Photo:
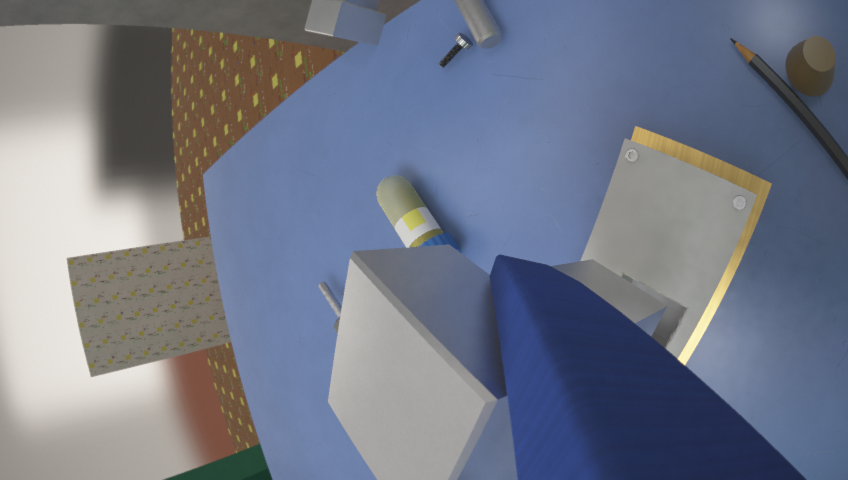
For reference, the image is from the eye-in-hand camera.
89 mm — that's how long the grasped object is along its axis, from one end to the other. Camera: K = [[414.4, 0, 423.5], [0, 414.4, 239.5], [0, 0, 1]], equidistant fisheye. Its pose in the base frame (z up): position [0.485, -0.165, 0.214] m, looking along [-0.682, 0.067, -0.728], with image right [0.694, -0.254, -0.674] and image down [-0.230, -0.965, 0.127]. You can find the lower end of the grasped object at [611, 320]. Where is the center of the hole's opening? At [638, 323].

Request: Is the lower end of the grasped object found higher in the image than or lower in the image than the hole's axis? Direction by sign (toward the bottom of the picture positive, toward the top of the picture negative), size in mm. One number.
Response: -12.2
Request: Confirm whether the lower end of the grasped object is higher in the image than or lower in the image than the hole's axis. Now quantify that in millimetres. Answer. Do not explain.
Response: Higher, 12.2 mm
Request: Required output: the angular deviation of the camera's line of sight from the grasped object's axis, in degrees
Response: 30°
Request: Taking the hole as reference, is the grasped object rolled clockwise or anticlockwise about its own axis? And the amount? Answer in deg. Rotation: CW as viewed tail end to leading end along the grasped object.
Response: 0°
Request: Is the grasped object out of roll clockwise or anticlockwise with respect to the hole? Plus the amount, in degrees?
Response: 0°
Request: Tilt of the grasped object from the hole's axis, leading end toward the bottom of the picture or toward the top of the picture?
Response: Down
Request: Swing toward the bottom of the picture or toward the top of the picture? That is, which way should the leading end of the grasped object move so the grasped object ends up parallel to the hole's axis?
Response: Up
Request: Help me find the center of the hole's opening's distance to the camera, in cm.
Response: 18.4 cm
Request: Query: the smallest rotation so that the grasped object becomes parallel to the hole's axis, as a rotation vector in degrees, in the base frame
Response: [7, 9, 0]
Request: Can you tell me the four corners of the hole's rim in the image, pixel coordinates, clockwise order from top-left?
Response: [622, 274], [687, 308], [652, 370], [593, 335]
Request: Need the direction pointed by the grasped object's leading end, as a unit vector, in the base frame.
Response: [0.16, -0.12, -0.98]
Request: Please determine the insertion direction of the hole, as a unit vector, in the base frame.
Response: [0.00, 0.00, -1.00]
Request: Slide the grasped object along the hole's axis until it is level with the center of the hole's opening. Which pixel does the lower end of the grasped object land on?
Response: [636, 294]
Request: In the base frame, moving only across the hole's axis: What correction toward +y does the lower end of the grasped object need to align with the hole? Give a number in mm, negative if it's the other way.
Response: -12.4
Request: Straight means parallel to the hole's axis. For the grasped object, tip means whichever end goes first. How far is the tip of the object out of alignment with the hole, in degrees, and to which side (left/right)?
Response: 11 degrees, right
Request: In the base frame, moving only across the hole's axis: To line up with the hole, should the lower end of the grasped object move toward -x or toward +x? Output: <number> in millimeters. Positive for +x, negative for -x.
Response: -1.6
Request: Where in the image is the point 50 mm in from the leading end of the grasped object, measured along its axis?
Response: [517, 358]
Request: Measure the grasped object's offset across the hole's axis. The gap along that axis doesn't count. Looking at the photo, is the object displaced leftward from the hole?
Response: Yes
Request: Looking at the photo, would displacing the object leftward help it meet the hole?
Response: No
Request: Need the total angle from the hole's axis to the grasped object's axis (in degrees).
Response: 11°
